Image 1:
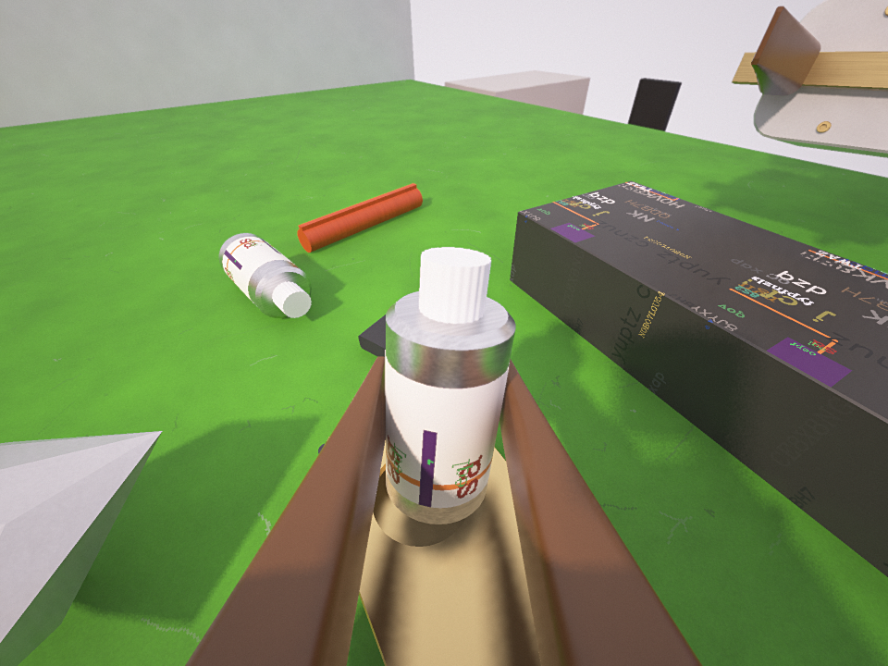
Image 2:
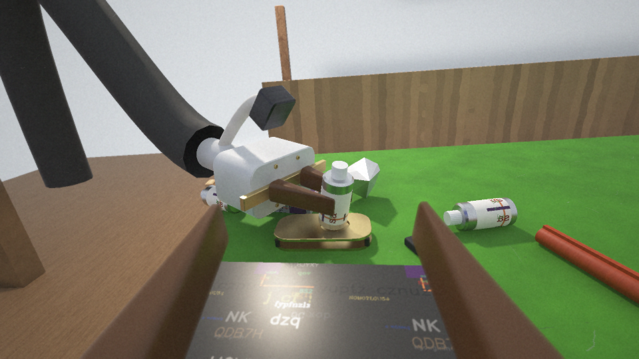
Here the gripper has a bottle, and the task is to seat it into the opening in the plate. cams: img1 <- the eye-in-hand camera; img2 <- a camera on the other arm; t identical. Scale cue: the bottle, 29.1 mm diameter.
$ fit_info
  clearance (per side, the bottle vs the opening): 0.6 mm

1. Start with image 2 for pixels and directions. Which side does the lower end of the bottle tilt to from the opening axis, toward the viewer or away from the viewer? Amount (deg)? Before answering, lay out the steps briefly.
If it were straight, the bottle would be seen about 62° from end-on
It's seen about 50° from end-on
Its top leans 62 - 50 = 12° toward the viewer, so its lower end points away from the viewer
So: 12 deg away

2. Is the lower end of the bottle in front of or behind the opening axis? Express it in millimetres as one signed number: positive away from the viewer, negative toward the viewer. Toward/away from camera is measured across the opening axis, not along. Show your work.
Image 2: lower end at (332, 221), opening at (335, 224)
Image 1: lower end at (436, 482), opening at (421, 491)
Let g be the gap along the axis, d the offset away from image 2's camera, and s the offset to the right in image 2
s ≈ -2.6 mm
In image 2 it looks 2.7 mm out along the axis: 0.88 g + 0.48 d = 2.7
In image 1 it looks 4.5 mm across the axis (right is positive): -0.9 d - 0.43 s = 4.5
Solving: g = 5.1 mm, d = -3.8 mm
So: -3.8

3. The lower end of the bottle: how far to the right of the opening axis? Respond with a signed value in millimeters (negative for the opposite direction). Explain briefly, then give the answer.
Lower end at (332, 221), opening at (335, 224)
Gap along the axis ≈ 5.2 mm
Pushed straight in, it lands at (332, 226)
Its miss has a component of 2.5 px to the left
Scale that way ≈ 0.97 px/mm
Offset = 2.5 / 0.97 = 2.6 mm
So: -2.6

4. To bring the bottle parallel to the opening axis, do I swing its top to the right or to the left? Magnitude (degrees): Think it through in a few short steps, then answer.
Lower end at (332, 221)
50 mm back along its center line: (337, 180)
If it were straight, that would be at (329, 175)
The difference has a component of 7.9 px to the right
At about 1.06 px/mm, that's 7.9 / 1.06 = 7.5 mm
Its top leans asin(7.5 / 50) = 9° that way, so its lower end points to the left
So: 9 deg left
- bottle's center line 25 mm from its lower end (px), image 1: (442, 415)
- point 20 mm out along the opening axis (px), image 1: (417, 456)
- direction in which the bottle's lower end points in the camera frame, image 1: [-0.07, 0.89, 0.46]
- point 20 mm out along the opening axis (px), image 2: (334, 206)
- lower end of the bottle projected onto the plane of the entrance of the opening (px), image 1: (436, 490)
